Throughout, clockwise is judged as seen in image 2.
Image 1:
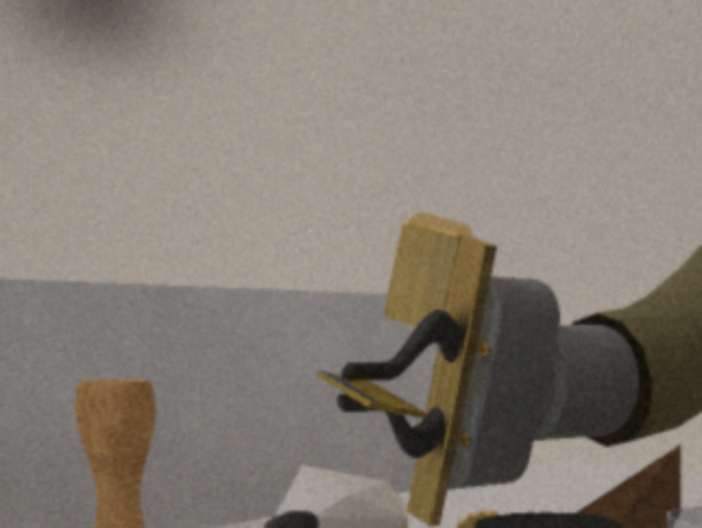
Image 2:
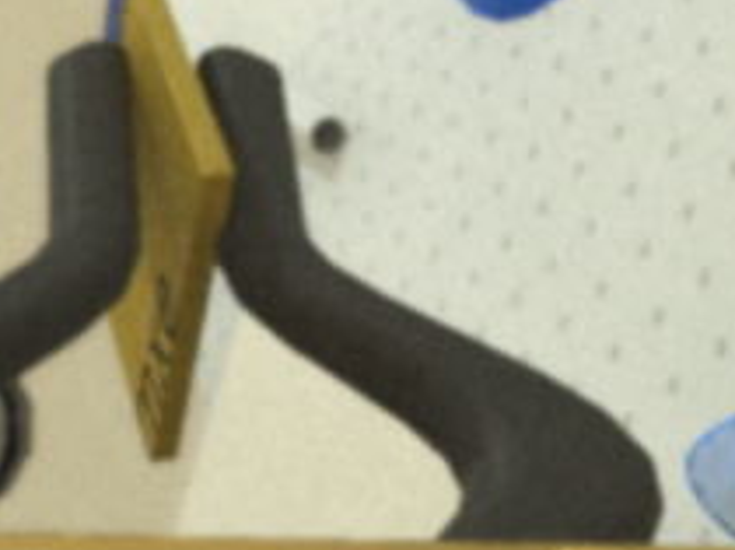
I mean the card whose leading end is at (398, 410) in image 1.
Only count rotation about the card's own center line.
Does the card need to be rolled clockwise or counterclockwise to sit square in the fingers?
Clockwise
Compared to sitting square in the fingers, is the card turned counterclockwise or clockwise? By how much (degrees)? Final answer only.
12° counterclockwise
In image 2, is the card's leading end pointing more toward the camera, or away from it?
Away
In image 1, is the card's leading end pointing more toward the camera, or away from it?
Toward
